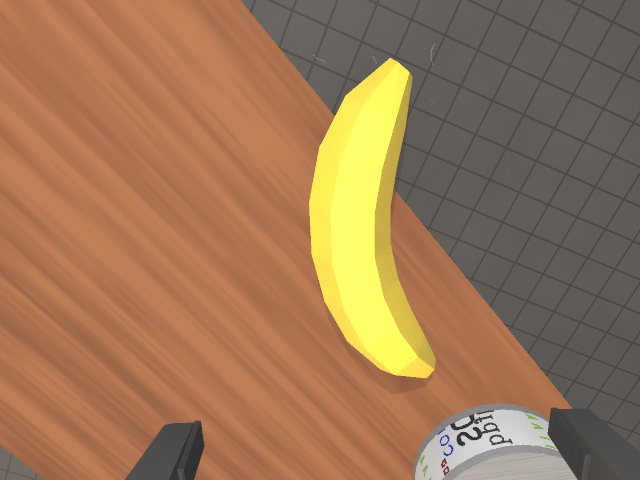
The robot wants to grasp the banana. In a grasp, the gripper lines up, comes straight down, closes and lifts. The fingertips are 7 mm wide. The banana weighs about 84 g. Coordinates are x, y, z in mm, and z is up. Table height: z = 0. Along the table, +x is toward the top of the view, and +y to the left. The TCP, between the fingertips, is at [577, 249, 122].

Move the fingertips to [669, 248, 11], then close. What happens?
The fingers miss it, and close on air.

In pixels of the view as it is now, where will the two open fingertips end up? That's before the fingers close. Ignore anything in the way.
[253, 37] and [453, 29]

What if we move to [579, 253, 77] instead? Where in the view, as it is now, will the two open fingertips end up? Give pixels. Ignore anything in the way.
[221, 328] and [469, 319]

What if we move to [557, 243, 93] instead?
[248, 423] and [510, 413]

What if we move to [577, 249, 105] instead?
[217, 388] and [518, 377]

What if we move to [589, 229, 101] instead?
[293, 340] and [595, 328]

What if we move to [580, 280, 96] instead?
[107, 361] and [389, 350]
